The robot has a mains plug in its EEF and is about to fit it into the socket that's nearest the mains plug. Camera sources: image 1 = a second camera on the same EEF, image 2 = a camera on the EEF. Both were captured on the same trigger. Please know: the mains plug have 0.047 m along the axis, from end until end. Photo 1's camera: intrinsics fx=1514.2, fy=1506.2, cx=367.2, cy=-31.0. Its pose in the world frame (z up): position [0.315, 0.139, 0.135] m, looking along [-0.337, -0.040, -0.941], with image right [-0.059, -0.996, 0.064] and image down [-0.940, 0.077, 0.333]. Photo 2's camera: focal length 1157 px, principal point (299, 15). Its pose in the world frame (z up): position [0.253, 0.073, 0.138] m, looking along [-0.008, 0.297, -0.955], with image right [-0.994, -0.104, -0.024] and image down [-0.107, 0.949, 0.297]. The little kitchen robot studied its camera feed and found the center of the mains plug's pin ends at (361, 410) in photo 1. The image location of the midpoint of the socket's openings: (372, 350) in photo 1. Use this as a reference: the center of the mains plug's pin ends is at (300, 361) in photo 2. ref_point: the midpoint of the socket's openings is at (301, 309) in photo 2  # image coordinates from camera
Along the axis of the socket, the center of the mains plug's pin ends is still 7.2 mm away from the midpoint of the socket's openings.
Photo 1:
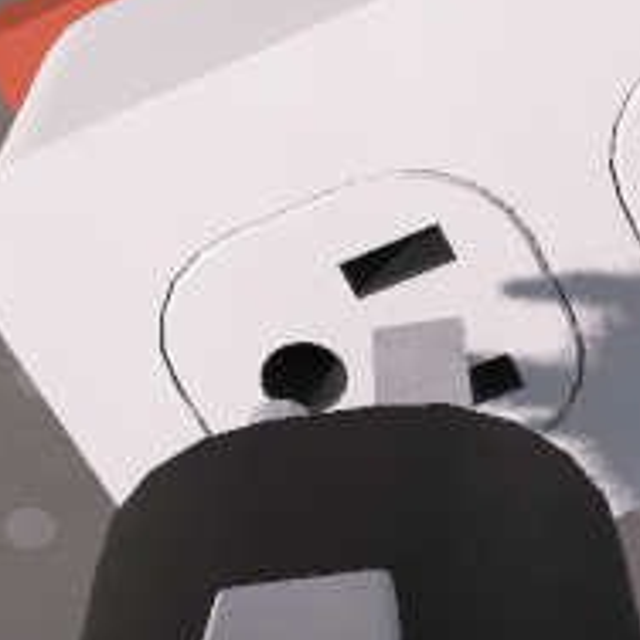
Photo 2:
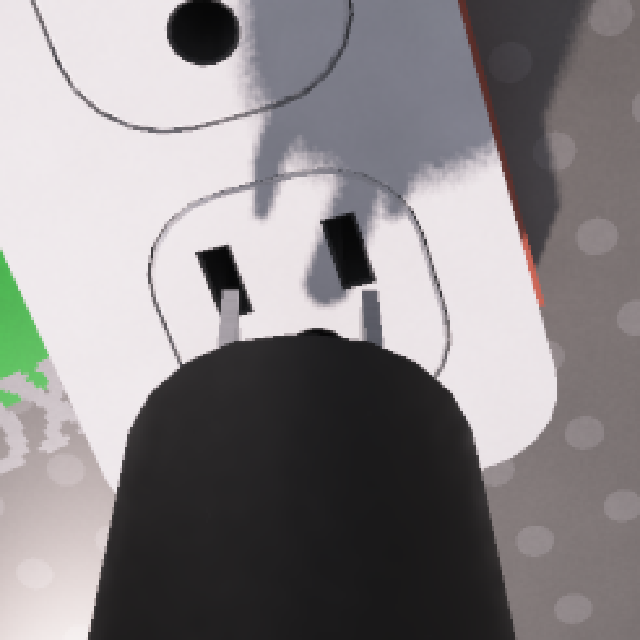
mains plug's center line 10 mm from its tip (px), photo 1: (362, 507)
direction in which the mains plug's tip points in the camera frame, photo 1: [-0.01, -0.37, 0.93]
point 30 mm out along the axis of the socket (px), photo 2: (300, 546)
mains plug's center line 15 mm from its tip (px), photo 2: (300, 477)
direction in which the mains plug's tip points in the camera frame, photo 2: [0.00, -0.35, 0.94]
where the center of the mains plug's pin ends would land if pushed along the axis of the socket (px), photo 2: (300, 315)
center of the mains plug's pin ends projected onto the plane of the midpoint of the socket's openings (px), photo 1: (361, 351)
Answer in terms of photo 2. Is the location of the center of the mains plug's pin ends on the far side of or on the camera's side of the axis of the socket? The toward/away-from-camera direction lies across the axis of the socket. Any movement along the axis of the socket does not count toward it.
far side
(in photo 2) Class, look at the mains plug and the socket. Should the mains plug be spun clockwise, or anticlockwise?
anticlockwise
